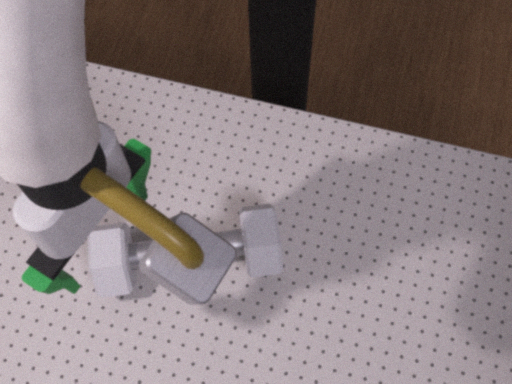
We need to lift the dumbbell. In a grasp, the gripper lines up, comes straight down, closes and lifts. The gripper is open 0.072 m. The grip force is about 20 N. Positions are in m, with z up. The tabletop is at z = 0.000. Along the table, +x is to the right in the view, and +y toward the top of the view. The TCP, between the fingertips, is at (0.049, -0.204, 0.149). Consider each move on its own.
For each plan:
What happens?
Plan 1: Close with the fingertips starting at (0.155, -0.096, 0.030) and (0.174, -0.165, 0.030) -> A finger hits the dumbbell on the way in.
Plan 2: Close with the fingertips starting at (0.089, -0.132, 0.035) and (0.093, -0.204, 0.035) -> It slips out of the fingers as they lift.
